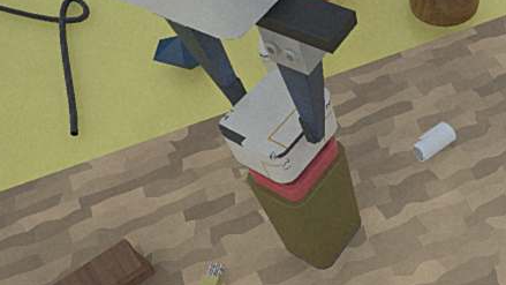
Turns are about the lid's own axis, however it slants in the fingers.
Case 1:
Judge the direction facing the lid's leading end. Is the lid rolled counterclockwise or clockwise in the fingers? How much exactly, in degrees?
3° counterclockwise
